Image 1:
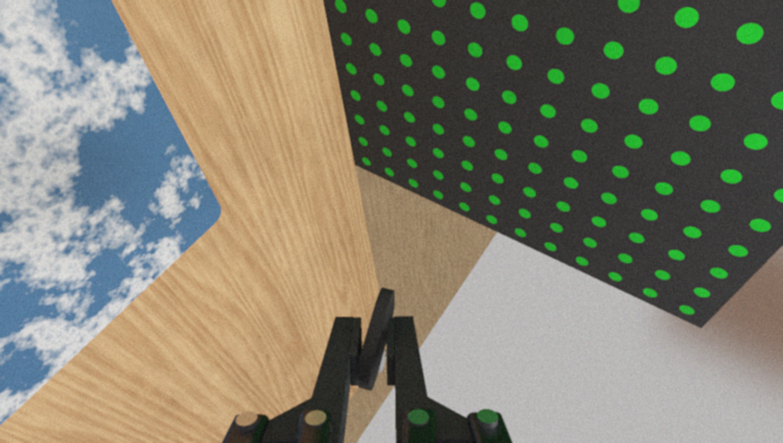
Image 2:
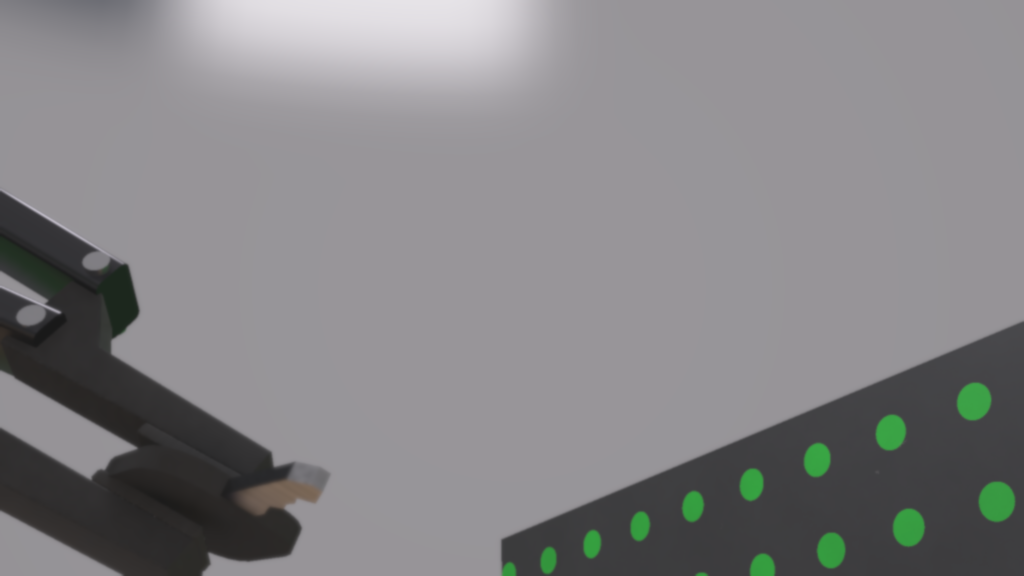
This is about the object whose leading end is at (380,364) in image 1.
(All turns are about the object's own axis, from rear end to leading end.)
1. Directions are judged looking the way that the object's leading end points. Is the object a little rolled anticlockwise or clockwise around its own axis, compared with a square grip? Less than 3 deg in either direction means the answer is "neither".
Clockwise

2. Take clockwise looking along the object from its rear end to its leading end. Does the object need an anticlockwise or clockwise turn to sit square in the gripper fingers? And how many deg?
15.6 deg anticlockwise
